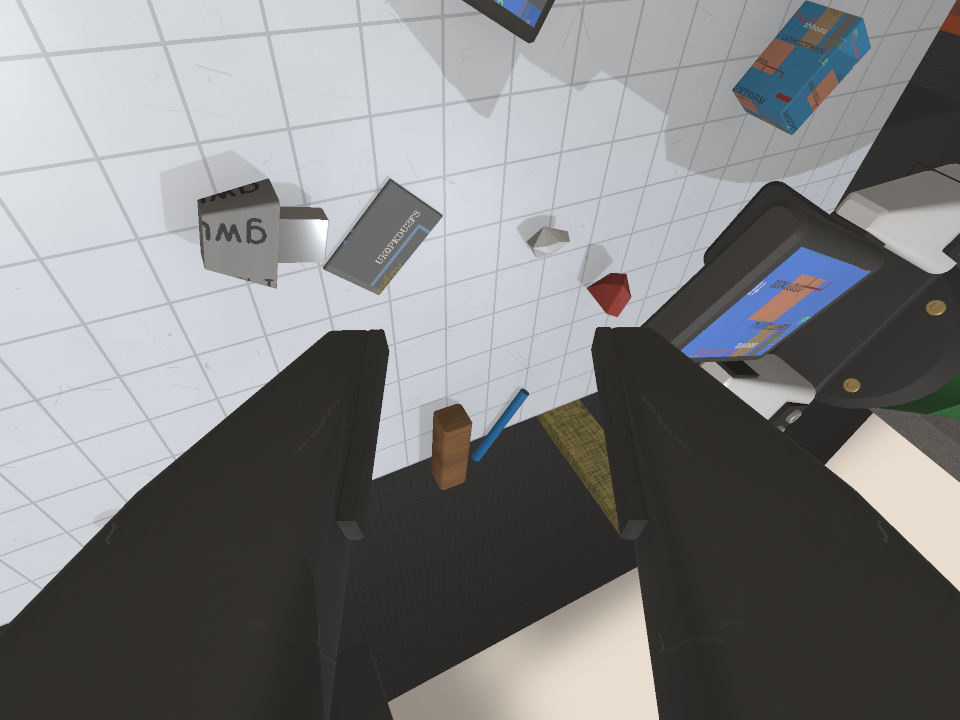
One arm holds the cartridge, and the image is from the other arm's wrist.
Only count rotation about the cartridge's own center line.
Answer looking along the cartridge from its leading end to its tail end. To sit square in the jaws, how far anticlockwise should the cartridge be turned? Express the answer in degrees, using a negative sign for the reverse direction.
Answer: +10

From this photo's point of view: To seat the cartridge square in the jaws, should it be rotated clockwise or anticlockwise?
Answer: anticlockwise

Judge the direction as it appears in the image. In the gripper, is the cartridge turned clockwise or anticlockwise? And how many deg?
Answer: 10° clockwise

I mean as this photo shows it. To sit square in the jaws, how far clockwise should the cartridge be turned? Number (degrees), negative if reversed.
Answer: -10
